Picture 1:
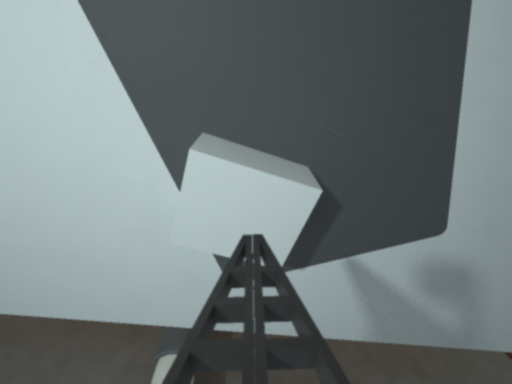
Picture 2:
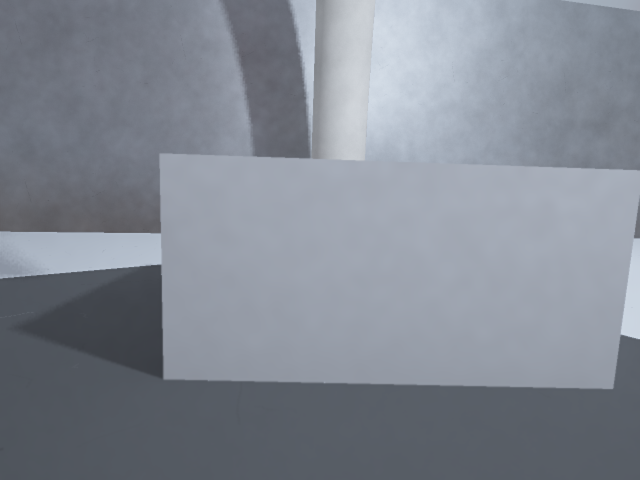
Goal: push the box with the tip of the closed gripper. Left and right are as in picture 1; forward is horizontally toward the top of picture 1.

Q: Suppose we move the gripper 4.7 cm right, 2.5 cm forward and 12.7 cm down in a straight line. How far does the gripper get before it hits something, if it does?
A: All the way
